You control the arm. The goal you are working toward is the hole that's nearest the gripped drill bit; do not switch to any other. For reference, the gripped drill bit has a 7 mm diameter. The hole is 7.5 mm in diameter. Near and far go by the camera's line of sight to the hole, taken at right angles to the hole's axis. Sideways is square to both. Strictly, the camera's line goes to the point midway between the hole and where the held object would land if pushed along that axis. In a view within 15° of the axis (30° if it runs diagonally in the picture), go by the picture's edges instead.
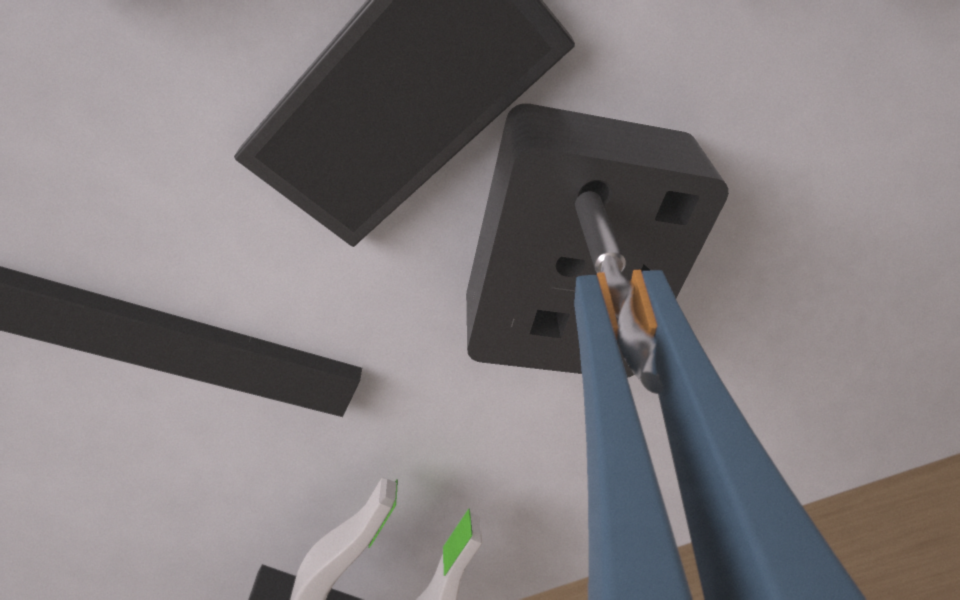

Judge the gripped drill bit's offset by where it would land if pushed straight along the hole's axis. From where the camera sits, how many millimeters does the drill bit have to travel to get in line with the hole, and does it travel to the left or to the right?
2.3 mm, to the right
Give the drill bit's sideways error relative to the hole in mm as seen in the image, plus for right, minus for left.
-2.3 mm
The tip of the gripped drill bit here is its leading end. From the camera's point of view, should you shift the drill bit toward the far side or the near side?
The near side
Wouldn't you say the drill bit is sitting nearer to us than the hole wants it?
No
